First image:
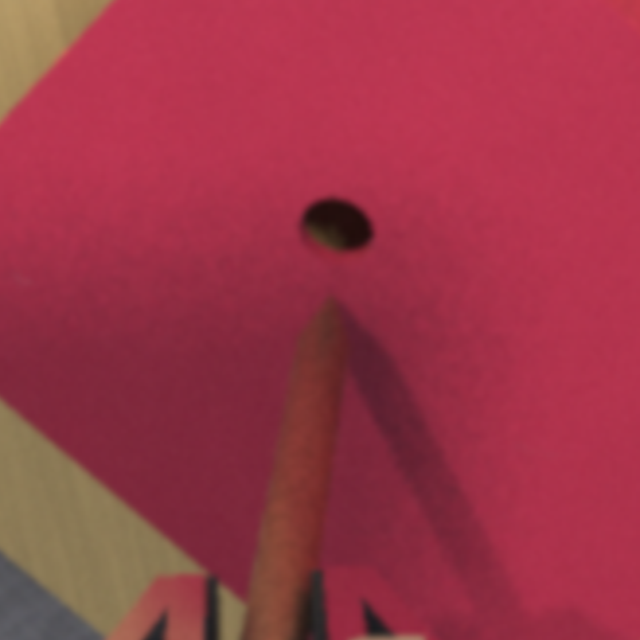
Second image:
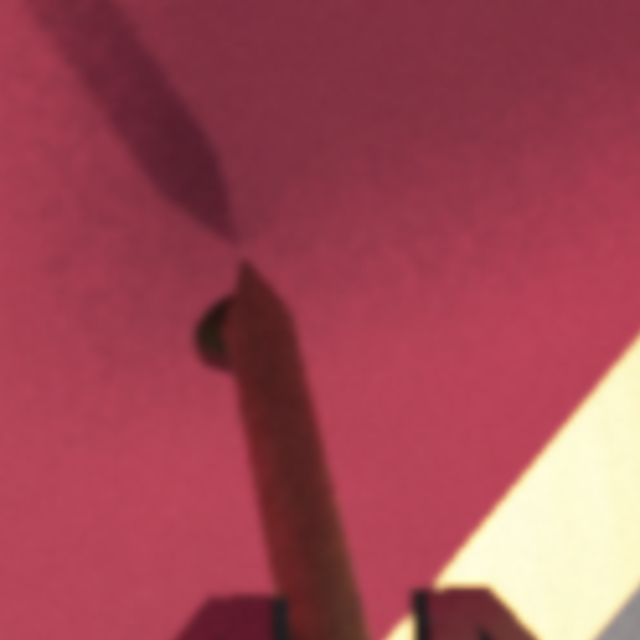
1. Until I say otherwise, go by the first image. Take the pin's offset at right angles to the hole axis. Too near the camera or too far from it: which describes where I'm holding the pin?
Too far from it.

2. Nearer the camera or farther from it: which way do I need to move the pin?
Nearer the camera.

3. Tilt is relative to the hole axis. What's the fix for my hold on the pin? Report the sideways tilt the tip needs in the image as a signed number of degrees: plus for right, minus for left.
6°
